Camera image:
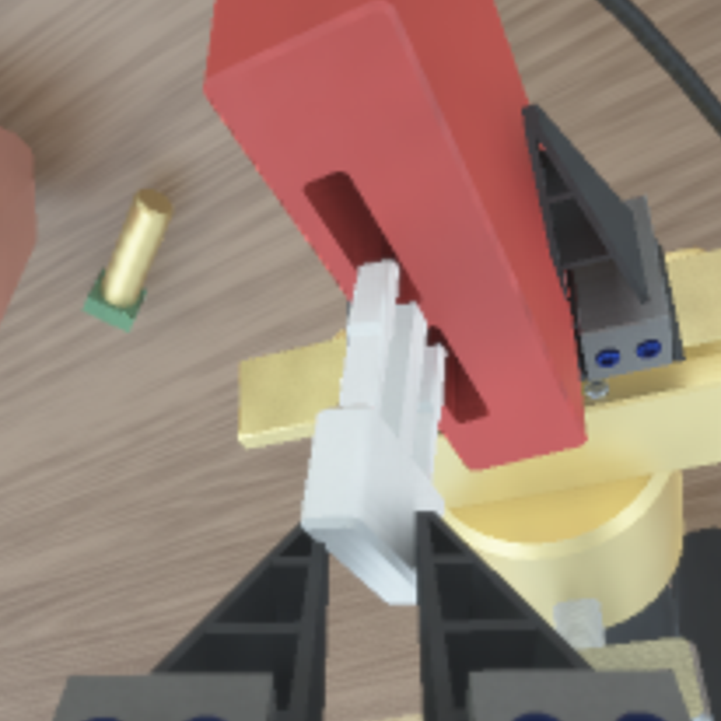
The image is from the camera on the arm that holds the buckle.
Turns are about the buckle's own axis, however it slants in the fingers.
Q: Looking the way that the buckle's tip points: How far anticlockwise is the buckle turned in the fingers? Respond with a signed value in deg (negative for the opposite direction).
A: 23

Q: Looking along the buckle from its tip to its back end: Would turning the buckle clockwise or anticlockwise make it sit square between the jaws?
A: anticlockwise

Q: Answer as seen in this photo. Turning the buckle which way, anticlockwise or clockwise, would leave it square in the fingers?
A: clockwise
